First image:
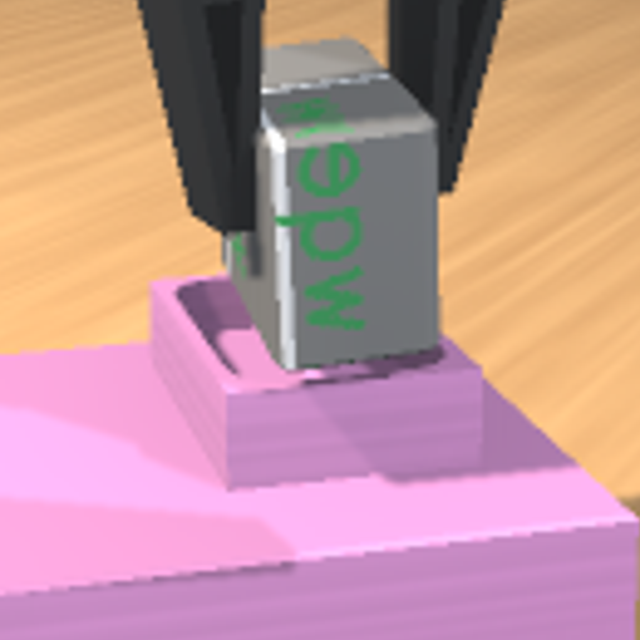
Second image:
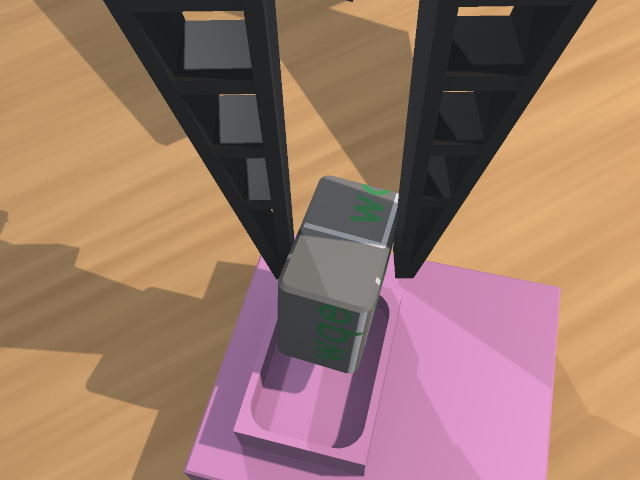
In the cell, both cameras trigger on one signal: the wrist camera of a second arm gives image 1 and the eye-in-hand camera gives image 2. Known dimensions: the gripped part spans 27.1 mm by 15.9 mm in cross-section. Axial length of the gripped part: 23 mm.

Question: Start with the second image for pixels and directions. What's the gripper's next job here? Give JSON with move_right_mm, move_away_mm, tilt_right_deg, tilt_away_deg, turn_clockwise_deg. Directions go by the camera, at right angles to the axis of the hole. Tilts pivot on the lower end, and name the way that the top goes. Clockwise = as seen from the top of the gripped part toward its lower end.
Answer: {"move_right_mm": -3.1, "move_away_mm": -8.5, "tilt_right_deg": -6, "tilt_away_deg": -5, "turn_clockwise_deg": -2}
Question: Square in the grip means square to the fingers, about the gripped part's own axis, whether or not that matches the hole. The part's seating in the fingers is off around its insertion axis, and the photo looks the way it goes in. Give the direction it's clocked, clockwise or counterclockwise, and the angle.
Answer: clockwise, 16°
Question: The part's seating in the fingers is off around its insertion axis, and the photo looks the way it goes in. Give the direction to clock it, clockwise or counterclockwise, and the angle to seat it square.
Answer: counterclockwise, 16°
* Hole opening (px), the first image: (302, 320)
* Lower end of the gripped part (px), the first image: (325, 303)
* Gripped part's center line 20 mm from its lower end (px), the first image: (317, 114)
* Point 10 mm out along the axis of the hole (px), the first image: (302, 228)
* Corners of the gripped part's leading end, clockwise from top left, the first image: (226, 261), (360, 243), (436, 351), (284, 373)
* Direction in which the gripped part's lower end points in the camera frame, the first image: [0.07, 0.93, 0.36]
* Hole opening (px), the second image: (322, 357)
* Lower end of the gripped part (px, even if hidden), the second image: (334, 306)
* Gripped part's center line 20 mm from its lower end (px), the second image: (343, 246)
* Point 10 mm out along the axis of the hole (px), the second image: (320, 337)
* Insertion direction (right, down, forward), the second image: [0.04, 0.53, 0.85]
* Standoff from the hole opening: 5 mm
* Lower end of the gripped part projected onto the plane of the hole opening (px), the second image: (334, 317)
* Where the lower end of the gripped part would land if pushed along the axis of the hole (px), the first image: (325, 349)
